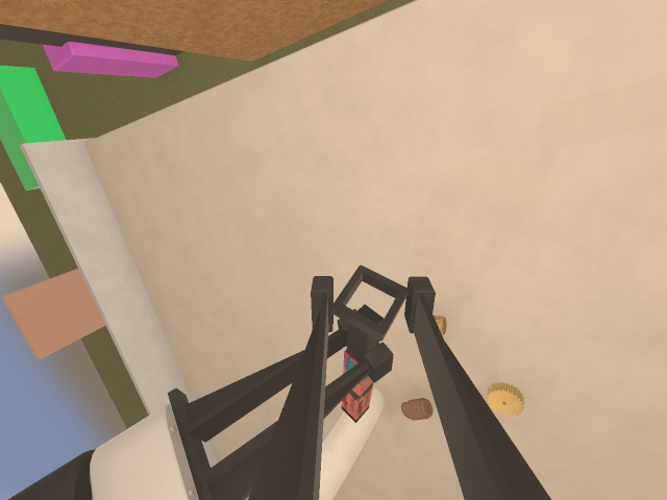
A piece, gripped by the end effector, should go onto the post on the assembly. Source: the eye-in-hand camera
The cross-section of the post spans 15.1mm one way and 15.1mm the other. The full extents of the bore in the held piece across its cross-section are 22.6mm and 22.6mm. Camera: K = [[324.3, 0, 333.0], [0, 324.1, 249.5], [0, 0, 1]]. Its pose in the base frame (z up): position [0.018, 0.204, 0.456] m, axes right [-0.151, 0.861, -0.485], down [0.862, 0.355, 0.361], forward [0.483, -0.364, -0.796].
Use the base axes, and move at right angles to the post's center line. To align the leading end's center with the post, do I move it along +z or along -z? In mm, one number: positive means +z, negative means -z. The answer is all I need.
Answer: -2

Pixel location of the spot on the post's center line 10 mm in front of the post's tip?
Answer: (367, 308)

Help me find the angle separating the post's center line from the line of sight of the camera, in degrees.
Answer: 35

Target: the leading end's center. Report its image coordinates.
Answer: (369, 305)

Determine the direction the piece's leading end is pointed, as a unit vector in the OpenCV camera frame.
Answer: [0.02, 0.58, 0.82]

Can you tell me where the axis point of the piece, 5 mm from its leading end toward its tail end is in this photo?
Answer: (370, 301)

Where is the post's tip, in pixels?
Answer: (366, 318)

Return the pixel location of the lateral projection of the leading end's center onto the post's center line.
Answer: (368, 300)

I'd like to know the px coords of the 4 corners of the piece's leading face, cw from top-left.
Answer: (359, 273), (406, 297), (381, 342), (331, 313)

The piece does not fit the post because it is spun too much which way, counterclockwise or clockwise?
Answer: counterclockwise

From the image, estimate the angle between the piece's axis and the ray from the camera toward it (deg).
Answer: 26

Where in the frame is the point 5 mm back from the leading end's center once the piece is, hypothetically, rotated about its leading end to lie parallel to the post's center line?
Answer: (370, 299)

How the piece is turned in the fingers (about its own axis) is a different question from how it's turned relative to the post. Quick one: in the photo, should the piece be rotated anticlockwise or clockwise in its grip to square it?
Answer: It should be rotated anticlockwise in its grip.

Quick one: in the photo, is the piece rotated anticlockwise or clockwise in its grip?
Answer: It's rotated clockwise in its grip.

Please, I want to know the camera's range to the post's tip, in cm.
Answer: 20.0 cm

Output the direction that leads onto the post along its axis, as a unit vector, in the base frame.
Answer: [0.96, 0.00, -0.29]

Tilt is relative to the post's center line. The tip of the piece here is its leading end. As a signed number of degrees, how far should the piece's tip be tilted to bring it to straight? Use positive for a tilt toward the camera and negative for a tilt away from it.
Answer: +11°

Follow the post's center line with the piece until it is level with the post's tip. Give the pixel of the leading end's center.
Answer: (367, 323)

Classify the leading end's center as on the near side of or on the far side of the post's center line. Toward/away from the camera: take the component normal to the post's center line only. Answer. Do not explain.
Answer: near side
